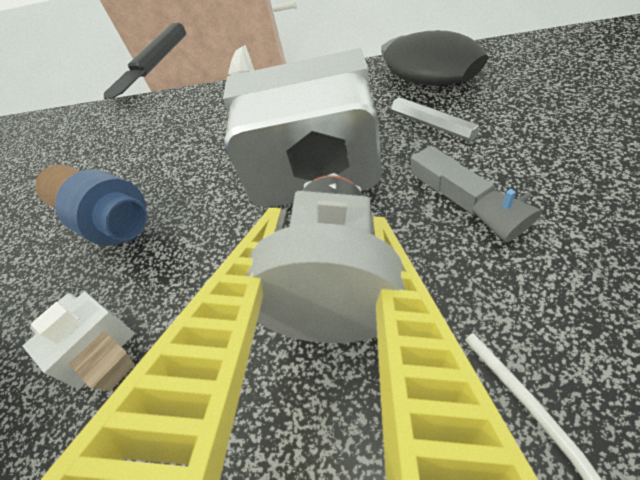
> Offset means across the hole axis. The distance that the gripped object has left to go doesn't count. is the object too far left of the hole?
no
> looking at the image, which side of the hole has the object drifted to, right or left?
right
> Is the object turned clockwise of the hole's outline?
Yes.
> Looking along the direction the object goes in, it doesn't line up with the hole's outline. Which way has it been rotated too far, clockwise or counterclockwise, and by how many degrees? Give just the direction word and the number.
clockwise 13
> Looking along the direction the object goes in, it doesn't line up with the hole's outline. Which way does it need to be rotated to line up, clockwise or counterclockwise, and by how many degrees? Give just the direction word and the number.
counterclockwise 13
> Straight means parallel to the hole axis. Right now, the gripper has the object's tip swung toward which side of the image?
Right
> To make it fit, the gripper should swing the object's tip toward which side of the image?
Left
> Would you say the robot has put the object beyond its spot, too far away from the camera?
Yes
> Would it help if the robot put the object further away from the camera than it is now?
No
